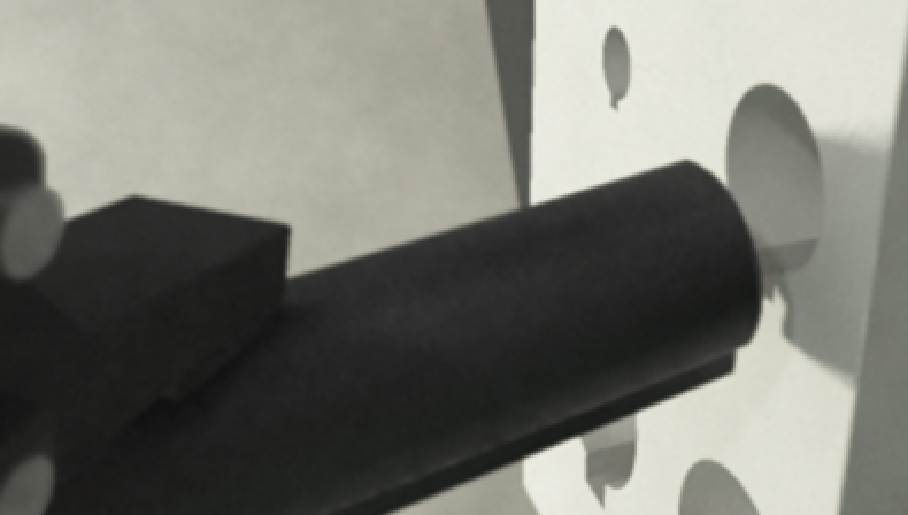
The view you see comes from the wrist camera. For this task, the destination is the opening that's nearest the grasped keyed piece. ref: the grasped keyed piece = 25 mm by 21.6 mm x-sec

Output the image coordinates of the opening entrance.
(771, 179)

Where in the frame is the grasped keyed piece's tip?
(720, 250)

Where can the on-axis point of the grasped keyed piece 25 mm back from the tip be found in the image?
(497, 327)

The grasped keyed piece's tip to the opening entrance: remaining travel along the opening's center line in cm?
0.90 cm

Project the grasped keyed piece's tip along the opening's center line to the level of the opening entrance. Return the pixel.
(789, 238)

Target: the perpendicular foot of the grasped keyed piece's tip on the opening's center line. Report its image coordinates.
(702, 188)

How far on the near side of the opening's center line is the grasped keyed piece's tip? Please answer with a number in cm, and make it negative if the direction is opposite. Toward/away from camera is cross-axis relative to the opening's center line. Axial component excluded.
0.22

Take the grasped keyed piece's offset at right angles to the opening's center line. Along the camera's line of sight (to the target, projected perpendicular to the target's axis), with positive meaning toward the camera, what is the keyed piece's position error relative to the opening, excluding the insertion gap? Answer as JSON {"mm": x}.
{"mm": 2.2}

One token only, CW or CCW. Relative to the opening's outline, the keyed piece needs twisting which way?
CW

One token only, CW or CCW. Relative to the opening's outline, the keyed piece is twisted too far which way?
CCW

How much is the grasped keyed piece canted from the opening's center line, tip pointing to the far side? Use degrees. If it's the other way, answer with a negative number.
-5

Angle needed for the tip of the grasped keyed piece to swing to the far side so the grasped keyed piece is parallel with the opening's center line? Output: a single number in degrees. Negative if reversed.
5

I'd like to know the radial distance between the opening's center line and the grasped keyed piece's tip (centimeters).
0.74
